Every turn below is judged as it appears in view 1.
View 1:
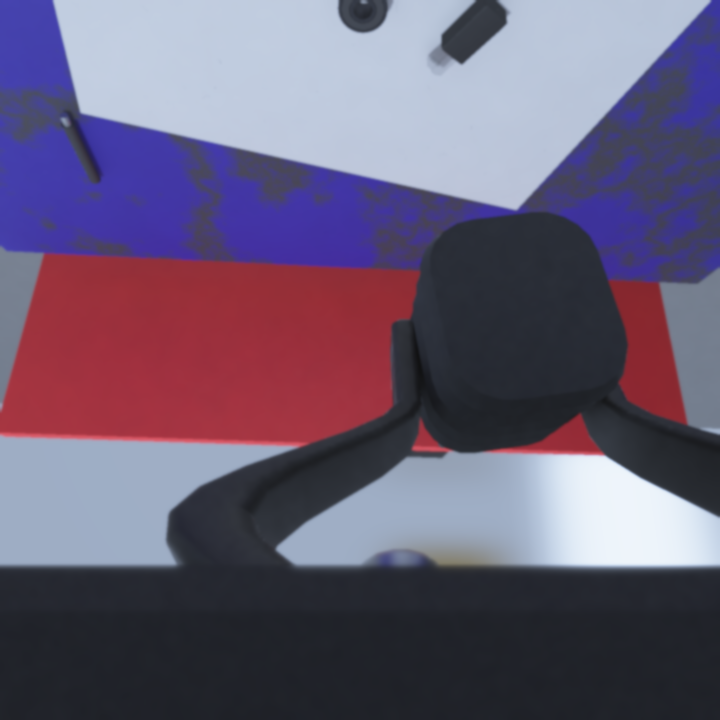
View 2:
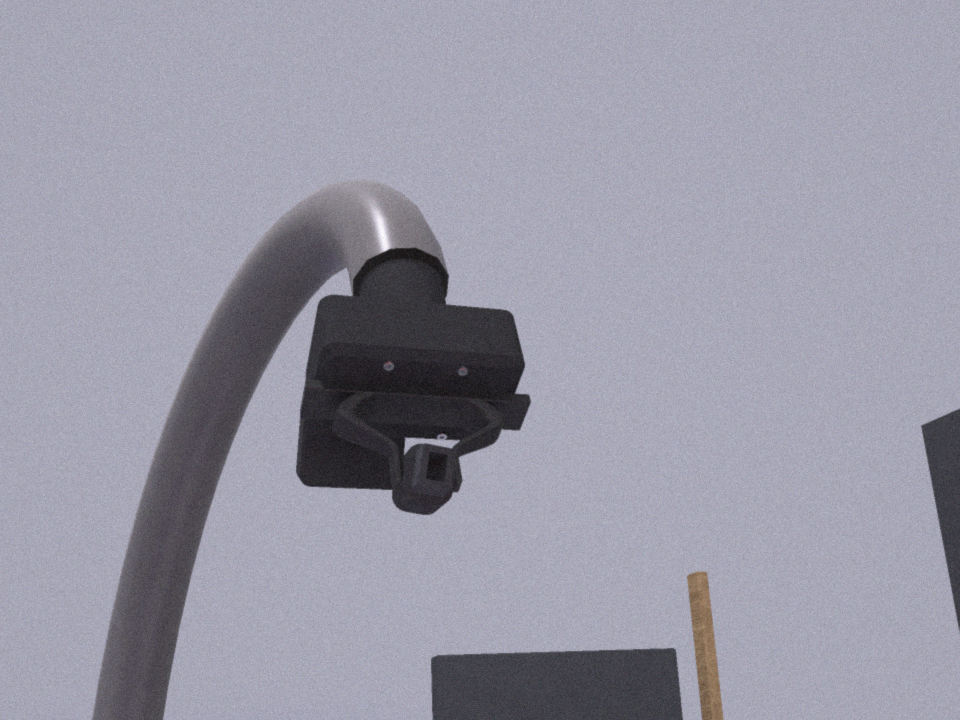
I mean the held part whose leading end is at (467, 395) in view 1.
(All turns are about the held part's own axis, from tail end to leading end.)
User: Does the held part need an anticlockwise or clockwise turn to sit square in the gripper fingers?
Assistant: clockwise

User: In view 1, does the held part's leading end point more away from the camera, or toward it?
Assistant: away
